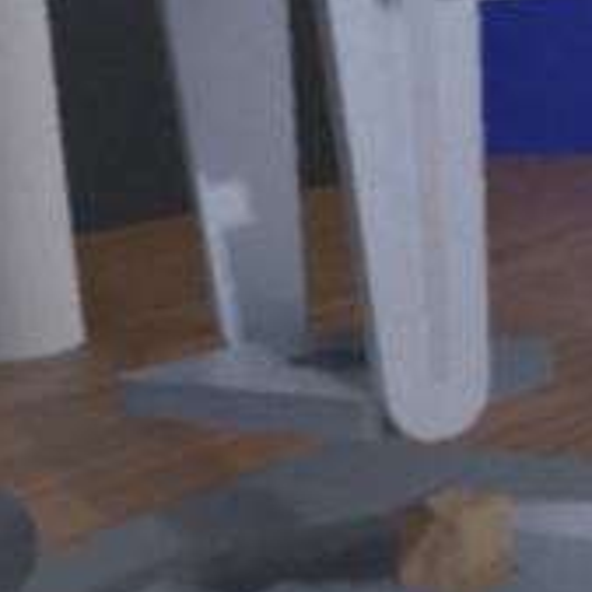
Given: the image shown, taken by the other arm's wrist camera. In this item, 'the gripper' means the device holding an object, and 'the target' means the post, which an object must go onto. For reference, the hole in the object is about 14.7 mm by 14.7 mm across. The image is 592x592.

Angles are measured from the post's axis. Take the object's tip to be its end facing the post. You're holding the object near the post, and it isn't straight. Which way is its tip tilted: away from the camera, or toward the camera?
toward
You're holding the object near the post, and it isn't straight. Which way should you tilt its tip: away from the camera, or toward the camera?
away
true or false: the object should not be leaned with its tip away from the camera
false
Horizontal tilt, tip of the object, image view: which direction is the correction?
Right
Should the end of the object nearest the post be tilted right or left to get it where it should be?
right
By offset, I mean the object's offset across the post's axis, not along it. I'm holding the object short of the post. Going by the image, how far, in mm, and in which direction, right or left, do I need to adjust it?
15.0 mm, right
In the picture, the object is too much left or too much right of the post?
Too much left
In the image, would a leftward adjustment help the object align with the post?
No
